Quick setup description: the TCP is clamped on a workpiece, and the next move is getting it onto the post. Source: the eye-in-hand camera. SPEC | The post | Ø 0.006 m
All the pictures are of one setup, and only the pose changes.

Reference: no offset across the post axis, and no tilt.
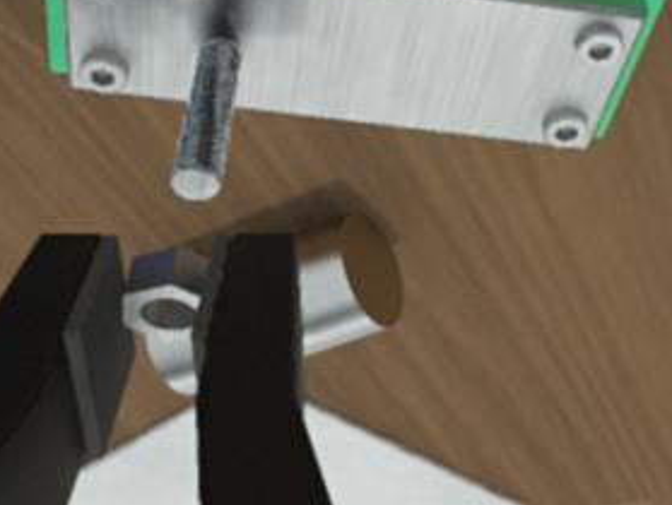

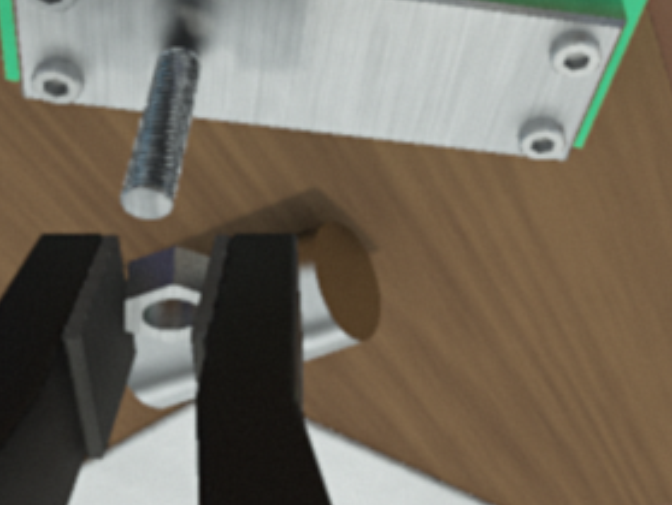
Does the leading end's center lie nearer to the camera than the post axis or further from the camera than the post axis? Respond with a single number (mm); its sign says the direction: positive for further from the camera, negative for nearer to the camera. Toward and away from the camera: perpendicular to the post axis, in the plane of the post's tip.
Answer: 1.9
